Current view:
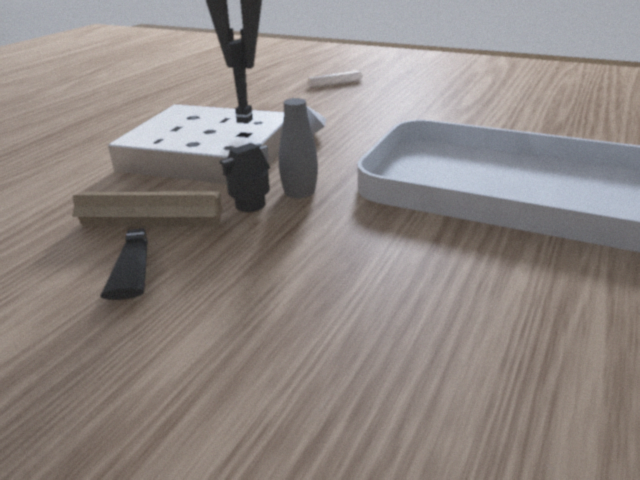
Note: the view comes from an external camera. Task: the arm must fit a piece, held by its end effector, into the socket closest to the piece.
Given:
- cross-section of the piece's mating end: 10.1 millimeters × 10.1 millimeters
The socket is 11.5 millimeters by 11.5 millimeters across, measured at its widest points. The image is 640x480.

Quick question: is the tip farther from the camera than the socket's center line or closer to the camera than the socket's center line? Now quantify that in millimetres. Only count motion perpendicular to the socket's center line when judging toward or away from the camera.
Can't tell exactly from this view: somewhere between 1 mm farther and 10 mm farther. I'd look again from closer, or from another side.
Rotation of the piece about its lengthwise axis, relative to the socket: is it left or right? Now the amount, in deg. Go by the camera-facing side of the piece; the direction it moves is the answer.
Hard to tell from this view: probably between 25.0° left and 12.0° right. A closer look or another angle would help.
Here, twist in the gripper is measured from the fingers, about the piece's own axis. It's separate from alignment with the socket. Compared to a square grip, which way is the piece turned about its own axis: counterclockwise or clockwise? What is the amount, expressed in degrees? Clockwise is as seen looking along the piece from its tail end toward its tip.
Unclear from this view: somewhere between 8.0° clockwise and 28.0° counterclockwise. I'd look again from closer, or from another side.
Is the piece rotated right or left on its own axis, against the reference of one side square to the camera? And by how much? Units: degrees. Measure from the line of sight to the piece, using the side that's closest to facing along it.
Can't tell exactly from this view: probably between 55.0° left and 19.0° left. I'd look again from closer, or from another side.
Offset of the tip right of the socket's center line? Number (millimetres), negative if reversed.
1
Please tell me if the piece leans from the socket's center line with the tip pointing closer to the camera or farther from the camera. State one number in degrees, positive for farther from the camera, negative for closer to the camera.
0.0
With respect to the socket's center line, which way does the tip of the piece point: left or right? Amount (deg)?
0.0°
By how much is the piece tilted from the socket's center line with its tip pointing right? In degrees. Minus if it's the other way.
0.0
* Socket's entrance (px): (244, 134)
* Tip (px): (244, 121)
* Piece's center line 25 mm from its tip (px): (241, 89)
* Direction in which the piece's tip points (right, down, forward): [0.03, 0.85, 0.52]
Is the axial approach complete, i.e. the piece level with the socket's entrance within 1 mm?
No
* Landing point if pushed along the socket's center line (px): (246, 132)
